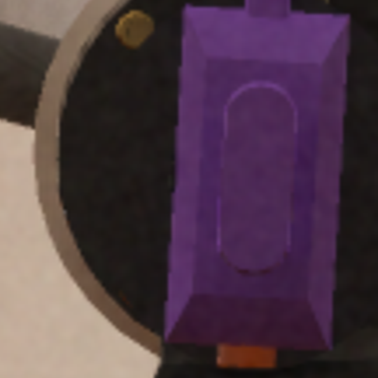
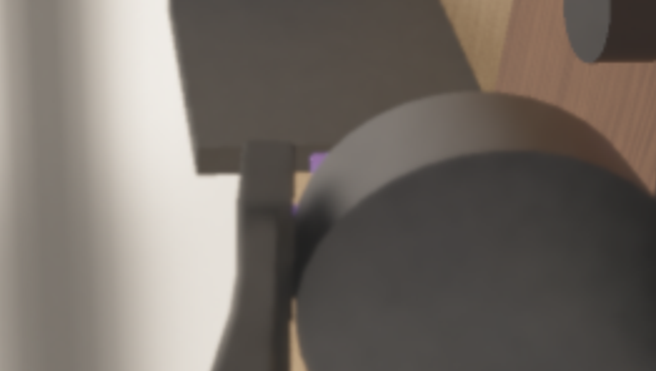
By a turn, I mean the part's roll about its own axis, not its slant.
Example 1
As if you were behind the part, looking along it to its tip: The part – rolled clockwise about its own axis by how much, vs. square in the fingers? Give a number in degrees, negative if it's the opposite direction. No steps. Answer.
-4.2
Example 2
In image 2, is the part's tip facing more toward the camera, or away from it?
away
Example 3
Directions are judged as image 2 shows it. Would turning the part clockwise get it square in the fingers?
yes
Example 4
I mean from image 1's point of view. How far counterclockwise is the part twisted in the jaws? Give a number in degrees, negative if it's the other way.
-4.2
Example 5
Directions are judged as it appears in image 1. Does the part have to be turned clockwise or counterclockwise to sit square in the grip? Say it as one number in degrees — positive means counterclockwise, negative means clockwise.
4.2
